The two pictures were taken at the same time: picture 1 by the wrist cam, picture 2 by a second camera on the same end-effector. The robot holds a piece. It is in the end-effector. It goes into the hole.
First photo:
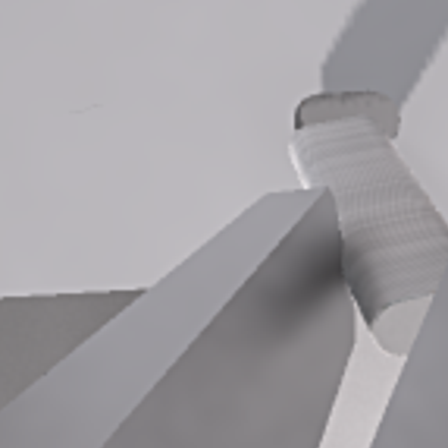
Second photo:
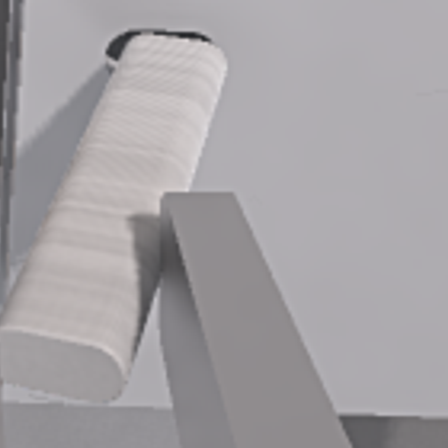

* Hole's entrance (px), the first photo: (347, 121)
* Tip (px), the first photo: (336, 142)
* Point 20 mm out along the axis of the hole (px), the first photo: (315, 159)
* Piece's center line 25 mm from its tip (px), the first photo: (372, 206)
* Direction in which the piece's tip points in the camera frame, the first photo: [-0.32, -0.31, 0.89]
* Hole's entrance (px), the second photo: (161, 58)
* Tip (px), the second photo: (175, 59)
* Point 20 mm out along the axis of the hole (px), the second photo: (189, 162)
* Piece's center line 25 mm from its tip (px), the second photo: (132, 168)
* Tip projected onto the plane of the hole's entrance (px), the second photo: (171, 44)
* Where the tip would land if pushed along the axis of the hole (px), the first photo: (341, 136)

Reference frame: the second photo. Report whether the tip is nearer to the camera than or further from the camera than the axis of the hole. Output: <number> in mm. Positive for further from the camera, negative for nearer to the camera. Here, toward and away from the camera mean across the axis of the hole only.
-1

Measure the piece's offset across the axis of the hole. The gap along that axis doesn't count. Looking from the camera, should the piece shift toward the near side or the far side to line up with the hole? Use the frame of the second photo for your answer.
Far side

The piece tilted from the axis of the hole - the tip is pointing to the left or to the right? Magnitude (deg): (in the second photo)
16° right

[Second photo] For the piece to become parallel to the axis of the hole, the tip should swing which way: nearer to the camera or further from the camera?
Nearer
